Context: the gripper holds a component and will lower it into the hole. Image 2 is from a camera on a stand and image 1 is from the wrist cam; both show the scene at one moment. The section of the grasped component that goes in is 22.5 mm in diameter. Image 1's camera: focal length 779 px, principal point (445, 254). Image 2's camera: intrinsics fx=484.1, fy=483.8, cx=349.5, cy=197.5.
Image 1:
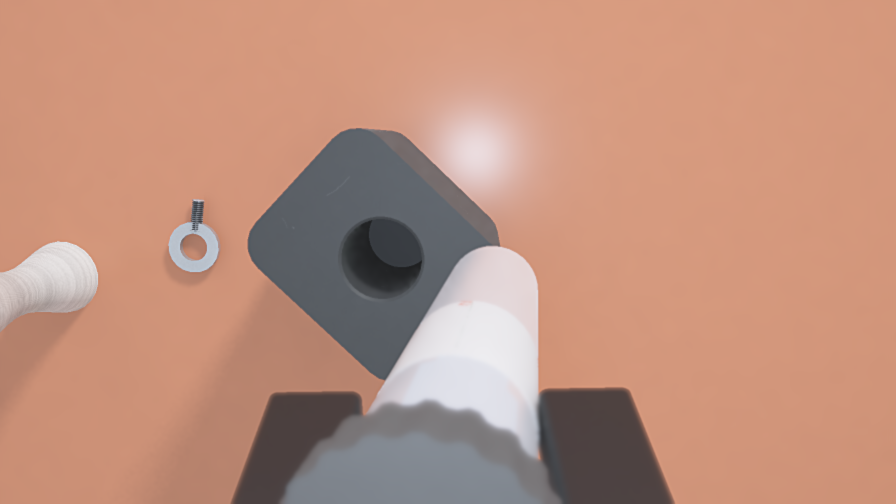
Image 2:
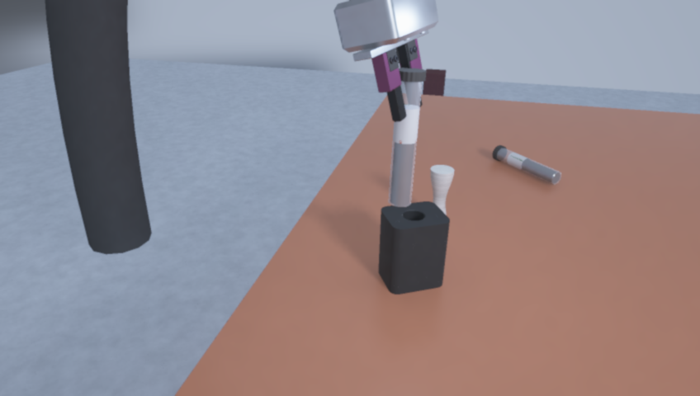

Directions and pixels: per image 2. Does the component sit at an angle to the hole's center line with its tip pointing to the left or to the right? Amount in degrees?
1 degree left
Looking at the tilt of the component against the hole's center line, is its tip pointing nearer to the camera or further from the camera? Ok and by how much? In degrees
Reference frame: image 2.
4 degrees nearer
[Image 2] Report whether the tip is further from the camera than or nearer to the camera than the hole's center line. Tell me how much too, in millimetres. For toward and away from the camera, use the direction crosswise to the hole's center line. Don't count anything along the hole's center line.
28.2 mm nearer
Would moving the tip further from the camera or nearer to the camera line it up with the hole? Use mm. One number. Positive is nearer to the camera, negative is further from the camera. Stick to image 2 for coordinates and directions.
-28.2
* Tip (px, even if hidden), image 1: (493, 289)
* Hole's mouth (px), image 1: (381, 259)
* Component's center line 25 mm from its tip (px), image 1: (486, 312)
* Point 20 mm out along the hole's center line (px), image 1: (371, 271)
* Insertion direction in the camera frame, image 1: [0.05, -0.15, 0.99]
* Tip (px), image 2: (399, 203)
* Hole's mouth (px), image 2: (413, 215)
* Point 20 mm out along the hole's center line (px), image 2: (414, 198)
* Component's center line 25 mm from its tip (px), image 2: (401, 179)
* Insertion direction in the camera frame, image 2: [-0.01, 0.89, 0.45]
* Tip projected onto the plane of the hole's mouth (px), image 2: (398, 227)
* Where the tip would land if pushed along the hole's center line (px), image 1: (491, 271)
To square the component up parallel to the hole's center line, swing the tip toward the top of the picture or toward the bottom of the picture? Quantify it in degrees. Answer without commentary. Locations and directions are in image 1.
1 degree down
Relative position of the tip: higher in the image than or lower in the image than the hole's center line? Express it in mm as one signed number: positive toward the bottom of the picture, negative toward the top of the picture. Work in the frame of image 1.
+3.1
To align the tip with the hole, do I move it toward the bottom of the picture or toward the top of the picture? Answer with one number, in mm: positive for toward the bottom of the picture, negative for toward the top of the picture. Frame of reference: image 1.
-3.1
